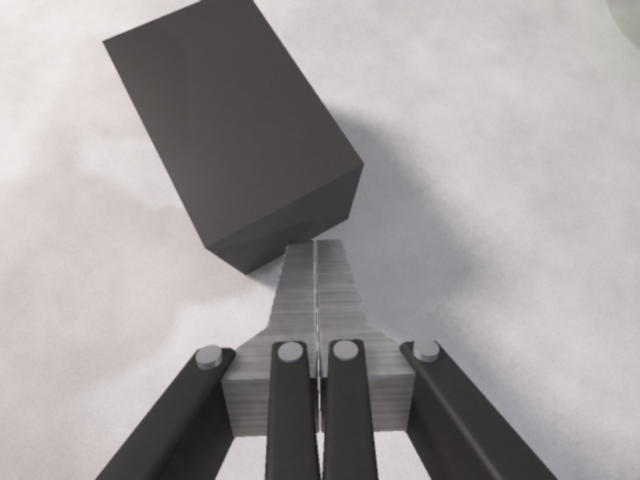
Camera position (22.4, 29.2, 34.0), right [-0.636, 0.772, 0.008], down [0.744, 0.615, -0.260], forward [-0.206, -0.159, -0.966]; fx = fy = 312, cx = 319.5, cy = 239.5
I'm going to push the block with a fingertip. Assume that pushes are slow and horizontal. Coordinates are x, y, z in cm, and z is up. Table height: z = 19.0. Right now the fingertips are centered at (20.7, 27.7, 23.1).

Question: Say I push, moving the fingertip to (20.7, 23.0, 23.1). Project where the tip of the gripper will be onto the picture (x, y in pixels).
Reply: (220, 182)

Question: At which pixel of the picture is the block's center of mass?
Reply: (244, 143)

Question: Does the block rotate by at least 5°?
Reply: Yes.
